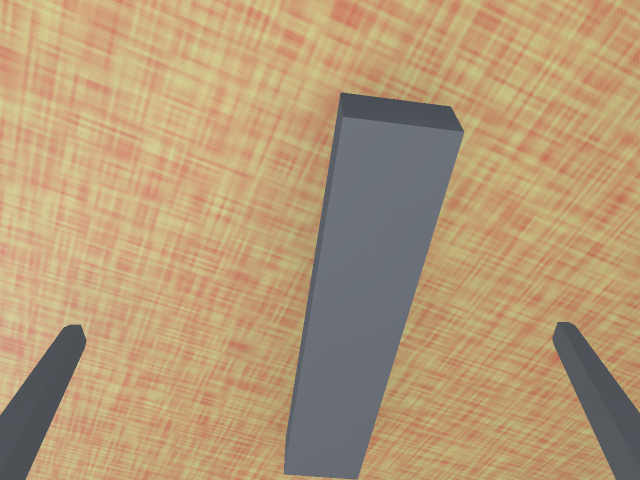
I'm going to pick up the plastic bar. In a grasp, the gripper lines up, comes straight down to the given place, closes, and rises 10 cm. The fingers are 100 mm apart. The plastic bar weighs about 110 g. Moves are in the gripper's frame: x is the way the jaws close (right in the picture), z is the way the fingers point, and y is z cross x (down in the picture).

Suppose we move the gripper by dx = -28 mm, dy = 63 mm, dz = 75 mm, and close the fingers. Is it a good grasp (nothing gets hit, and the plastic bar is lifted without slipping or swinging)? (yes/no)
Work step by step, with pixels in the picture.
Open fingertips: [120, 311] and [375, 310]
Their height above the table: 5 mm
Way in: a finger hits the plastic bar at [378, 331].
Answer: no

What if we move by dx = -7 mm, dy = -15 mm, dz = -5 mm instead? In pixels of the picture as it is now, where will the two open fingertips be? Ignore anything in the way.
[18, 296] and [548, 294]

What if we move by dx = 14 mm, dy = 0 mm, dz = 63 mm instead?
[200, 185] and [525, 183]

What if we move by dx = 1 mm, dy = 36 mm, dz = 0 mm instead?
[121, 437] and [522, 435]

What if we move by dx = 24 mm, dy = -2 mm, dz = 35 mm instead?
[220, 229] and [600, 227]
